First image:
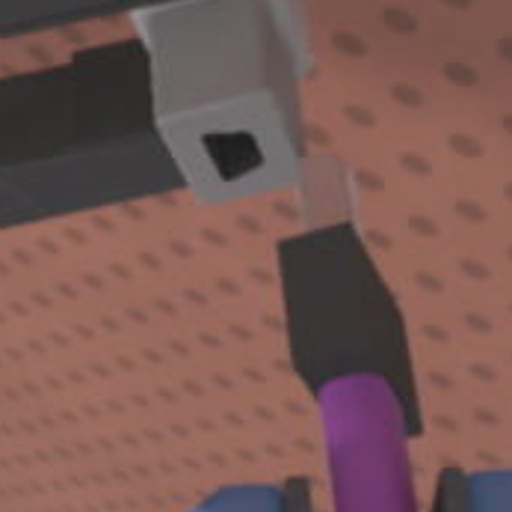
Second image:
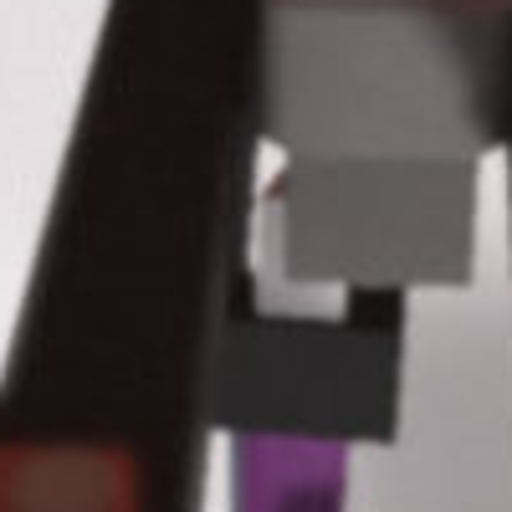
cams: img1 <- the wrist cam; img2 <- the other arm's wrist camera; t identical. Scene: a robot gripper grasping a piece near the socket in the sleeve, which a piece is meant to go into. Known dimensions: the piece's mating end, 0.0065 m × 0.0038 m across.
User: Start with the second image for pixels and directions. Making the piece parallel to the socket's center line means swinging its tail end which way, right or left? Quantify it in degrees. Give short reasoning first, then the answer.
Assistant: Tip at (307, 184)
30 mm back along its center line: (294, 494)
If it were straight, that would be at (303, 494)
The difference has a component of 9.1 px left
At about 13.23 px/mm, that's 9.1 / 13.23 = 0.7 mm
Its tail end leans asin(0.7 / 30) = 1° that way, so its tip points right
Answer: Right, 1°
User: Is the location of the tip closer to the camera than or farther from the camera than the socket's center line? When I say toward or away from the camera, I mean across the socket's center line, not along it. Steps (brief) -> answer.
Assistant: The second image: tip at (307, 184), socket at (378, 241)
The first image: tip at (325, 172), socket at (235, 153)
Let g be the gap along the axis, d the offset away from the second image's camera, and s the offset to the right in the second image
s ≈ -5.0 mm
In the second image it looks -3.8 mm out along the axis: 0.77 g - 0.64 d - 0.01 s = -3.8
In the first image it looks 7.2 mm across the axis (right is positive): 0.97 d - 0.22 s = 7.2
Solving: g = 0.2 mm, d = 6.3 mm
Answer: Farther
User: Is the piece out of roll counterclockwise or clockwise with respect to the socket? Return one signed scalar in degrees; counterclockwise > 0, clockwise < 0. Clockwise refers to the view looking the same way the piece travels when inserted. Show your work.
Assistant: Across its tip, its midline runs from (261, 180) to (353, 187)
Matched to the socket, that would run from (260, 182) to (353, 186)
So it's rolled about 3° counterclockwise
Answer: 3
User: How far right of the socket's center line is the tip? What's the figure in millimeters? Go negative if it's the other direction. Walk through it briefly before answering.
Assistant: Tip at (307, 184), socket at (378, 241)
Gap along the axis ≈ 0.2 mm
Pushed straight in, it lands at (307, 181)
Its miss has a component of 73.2 px left
Scale that way ≈ 14.75 px/mm
Offset = 73.2 / 14.75 = 5.0 mm
Answer: -5.0
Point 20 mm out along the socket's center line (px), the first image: (258, 367)
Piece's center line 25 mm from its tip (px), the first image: (367, 447)
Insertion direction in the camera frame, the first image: [-0.07, -0.77, 0.64]
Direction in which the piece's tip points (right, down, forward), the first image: [-0.08, -0.78, 0.62]
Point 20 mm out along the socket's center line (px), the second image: (371, 457)
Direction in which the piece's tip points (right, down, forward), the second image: [0.05, -0.82, -0.56]
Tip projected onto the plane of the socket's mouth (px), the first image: (325, 170)
